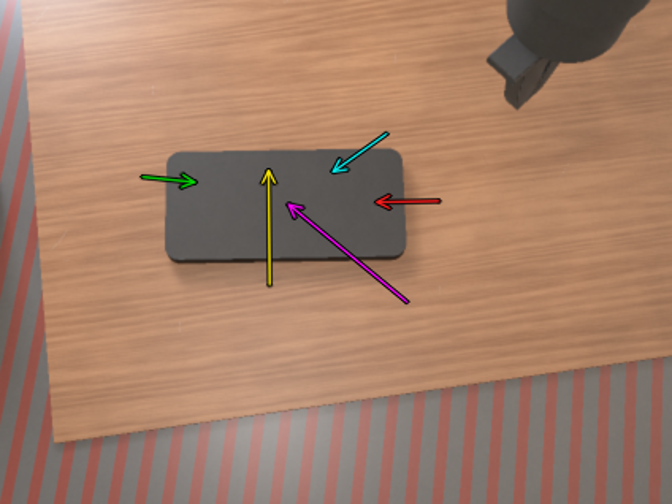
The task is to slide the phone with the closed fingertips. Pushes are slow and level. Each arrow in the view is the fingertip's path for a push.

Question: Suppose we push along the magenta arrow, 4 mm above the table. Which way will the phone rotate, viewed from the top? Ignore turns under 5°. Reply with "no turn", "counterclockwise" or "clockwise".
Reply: counterclockwise
